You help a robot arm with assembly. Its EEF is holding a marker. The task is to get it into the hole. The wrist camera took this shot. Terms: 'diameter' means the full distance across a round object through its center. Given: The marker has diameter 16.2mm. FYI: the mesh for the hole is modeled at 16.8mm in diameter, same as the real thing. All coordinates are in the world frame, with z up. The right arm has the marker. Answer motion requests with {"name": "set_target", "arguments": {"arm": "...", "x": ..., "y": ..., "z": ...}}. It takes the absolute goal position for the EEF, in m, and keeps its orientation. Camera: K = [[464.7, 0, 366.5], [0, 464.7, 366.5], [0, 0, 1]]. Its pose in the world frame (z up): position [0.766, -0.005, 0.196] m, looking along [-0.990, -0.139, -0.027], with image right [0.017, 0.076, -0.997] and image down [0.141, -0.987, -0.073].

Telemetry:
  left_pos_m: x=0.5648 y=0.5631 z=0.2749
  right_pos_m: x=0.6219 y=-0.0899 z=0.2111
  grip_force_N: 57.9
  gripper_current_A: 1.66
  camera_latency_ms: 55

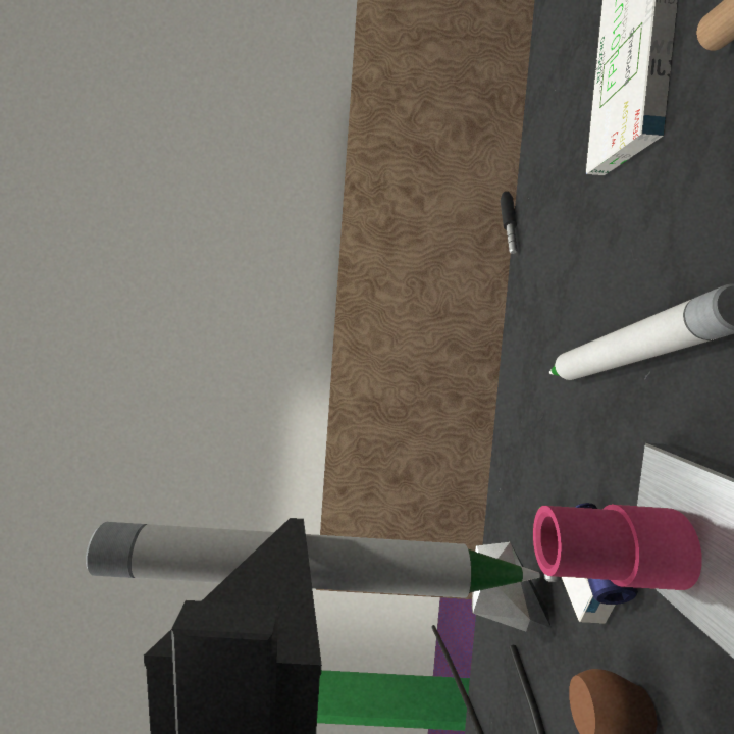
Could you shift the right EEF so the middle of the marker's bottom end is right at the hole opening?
{"name": "set_target", "arguments": {"arm": "right", "x": 0.6044, "y": -0.0865, "z": 0.2020}}
